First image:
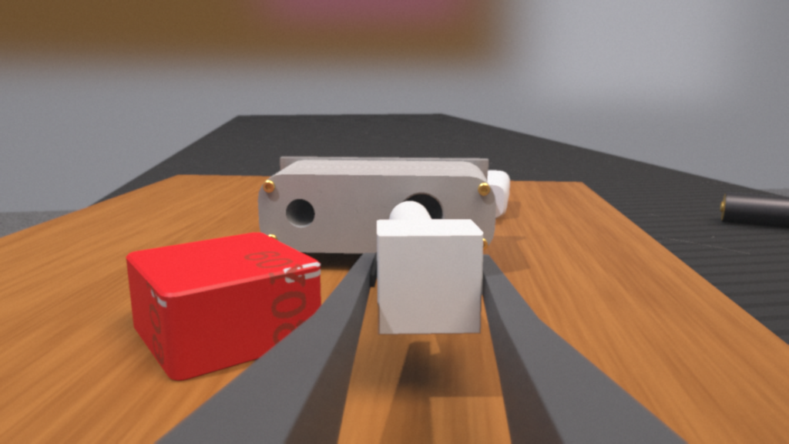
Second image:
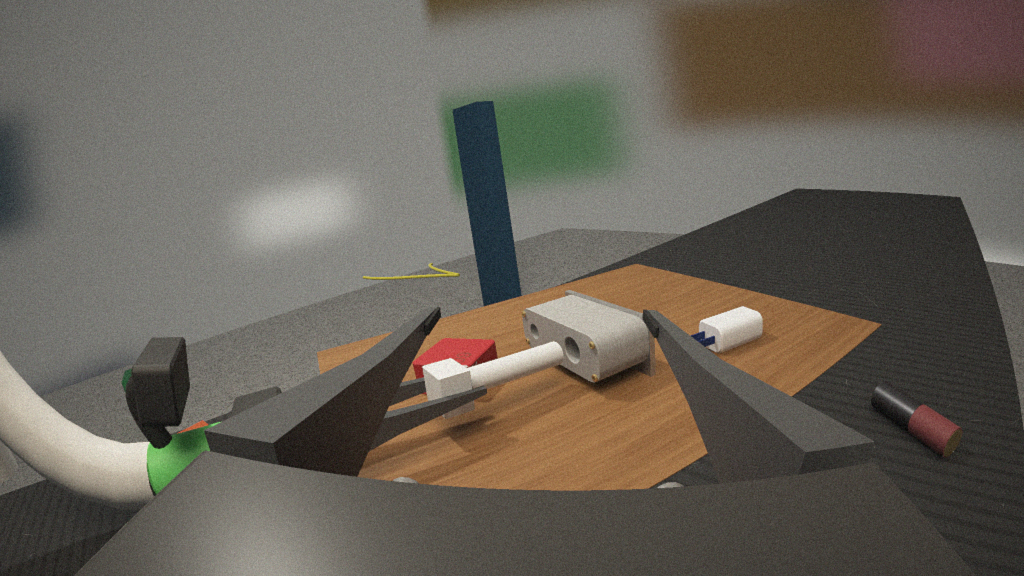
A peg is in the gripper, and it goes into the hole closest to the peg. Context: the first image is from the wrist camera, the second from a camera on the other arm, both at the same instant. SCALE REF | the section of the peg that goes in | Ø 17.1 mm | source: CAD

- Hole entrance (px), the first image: (421, 215)
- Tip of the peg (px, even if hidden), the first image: (409, 221)
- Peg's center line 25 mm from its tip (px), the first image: (412, 232)
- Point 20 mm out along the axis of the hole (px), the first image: (420, 226)
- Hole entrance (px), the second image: (571, 350)
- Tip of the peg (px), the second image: (557, 352)
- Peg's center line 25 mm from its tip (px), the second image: (528, 362)
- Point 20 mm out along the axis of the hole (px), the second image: (548, 358)
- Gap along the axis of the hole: 9.3 mm
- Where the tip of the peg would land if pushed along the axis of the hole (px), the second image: (568, 348)
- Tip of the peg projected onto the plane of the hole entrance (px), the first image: (409, 216)
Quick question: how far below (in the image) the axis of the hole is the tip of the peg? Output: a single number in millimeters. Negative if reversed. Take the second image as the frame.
-1.9
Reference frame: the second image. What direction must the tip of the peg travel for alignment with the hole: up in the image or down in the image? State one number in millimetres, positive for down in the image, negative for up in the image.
+1.9
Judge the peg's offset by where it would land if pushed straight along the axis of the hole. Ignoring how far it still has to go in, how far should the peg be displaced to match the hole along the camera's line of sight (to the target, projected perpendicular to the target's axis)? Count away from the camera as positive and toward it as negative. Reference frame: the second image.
-4.7 mm
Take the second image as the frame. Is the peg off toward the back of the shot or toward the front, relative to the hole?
Toward the back
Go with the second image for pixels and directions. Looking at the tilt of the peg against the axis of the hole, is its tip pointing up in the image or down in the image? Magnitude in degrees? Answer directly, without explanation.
1° down
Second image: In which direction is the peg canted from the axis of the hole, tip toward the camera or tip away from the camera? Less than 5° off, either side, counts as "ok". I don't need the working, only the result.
Away
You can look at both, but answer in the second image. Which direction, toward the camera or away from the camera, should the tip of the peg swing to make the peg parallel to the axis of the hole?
Toward
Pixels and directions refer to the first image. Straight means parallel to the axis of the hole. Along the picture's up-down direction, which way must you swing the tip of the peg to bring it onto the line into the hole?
Upward
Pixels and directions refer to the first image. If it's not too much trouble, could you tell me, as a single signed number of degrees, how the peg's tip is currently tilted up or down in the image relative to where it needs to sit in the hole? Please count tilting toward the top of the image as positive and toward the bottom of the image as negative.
-4°
